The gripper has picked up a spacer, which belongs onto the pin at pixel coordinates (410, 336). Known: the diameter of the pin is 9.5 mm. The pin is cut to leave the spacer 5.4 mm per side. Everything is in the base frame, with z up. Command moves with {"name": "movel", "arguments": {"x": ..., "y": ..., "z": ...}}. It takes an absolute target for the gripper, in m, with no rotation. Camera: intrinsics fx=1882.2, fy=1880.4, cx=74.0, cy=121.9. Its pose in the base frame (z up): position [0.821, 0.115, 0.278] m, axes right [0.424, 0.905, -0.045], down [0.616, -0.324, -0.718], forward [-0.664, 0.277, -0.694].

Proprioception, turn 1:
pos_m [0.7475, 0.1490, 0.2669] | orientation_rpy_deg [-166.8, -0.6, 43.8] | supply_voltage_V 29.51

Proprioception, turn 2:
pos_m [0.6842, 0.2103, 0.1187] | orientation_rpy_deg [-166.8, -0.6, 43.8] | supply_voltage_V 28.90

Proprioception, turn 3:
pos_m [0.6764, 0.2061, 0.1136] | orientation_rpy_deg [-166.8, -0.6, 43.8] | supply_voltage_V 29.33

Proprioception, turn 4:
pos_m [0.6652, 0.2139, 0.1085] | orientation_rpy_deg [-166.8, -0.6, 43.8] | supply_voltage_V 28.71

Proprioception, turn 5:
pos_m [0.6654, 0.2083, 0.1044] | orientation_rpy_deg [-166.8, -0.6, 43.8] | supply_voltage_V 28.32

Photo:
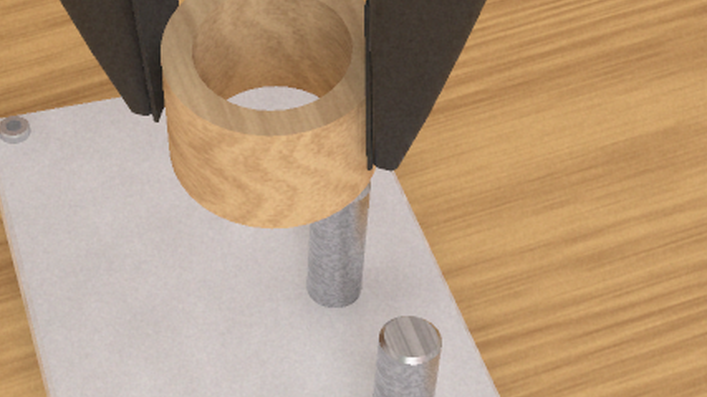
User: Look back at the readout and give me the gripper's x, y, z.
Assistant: [0.6654, 0.2083, 0.1044]

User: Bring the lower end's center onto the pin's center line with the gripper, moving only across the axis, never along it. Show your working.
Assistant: Now at [0.6654, 0.2083, 0.1044]
Move by [0.0087, 0.0202, 0.0000]
x: 0.6654 + 0.0087 = 0.6741
y: 0.2083 + 0.0202 = 0.2285
z: 0.1044 + 0.0000 = 0.1044
Answer: {"name": "movel", "arguments": {"x": 0.6741, "y": 0.2285, "z": 0.1044}}

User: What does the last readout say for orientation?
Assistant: [-166.8, -0.6, 43.8]

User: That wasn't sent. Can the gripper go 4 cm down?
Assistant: {"name": "movel", "arguments": {"x": 0.6654, "y": 0.2083, "z": 0.0644}}
